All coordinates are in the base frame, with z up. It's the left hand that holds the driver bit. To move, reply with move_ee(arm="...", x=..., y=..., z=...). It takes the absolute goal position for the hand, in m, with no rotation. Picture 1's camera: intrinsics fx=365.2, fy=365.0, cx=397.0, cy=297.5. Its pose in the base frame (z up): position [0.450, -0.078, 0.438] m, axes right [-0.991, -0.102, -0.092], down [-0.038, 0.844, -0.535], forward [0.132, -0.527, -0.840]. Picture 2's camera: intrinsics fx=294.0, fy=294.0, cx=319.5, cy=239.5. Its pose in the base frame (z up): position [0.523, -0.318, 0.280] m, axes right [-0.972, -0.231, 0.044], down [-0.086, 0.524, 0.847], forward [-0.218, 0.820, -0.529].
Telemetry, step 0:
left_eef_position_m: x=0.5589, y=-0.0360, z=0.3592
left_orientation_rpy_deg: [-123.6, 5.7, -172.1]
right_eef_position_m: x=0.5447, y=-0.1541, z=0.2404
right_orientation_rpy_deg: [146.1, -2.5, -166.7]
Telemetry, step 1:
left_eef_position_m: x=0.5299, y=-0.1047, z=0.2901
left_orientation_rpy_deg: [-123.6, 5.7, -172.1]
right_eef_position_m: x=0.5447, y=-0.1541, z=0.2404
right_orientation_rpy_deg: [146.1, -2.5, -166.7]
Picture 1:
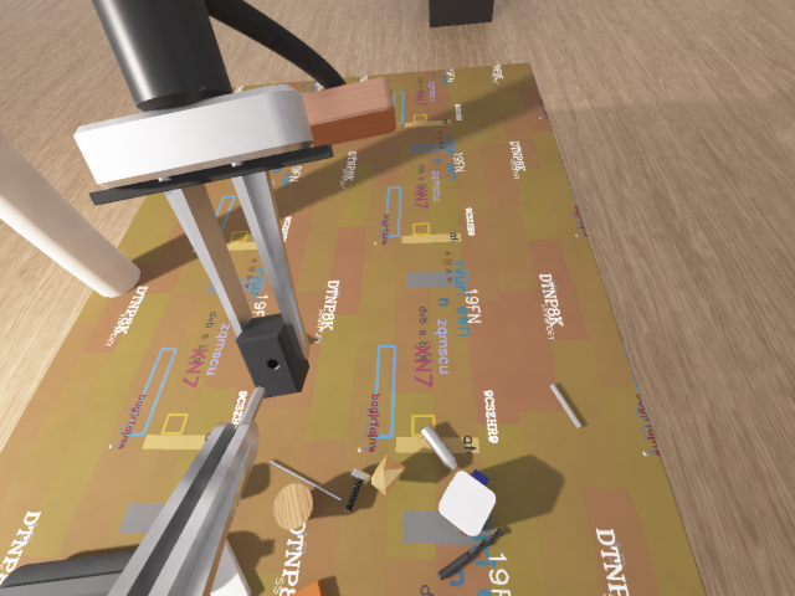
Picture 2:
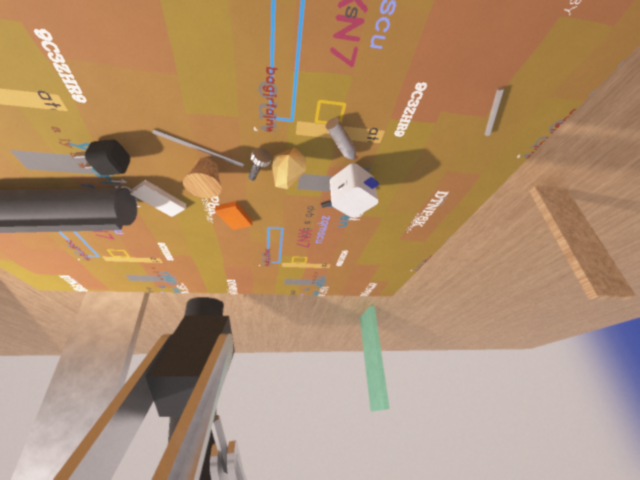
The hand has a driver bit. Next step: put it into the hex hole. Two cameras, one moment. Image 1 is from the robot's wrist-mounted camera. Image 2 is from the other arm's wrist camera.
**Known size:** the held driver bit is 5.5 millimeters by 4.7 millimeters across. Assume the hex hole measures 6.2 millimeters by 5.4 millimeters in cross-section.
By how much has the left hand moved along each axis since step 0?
x=-0.0290, y=-0.0687, z=-0.0691
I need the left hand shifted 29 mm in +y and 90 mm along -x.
move_ee(arm="left", x=0.4399, y=-0.0757, z=0.2901)
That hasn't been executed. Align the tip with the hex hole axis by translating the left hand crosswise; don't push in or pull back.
move_ee(arm="left", x=0.5307, y=-0.1040, z=0.2893)
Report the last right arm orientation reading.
[146.1, -2.5, -166.7]
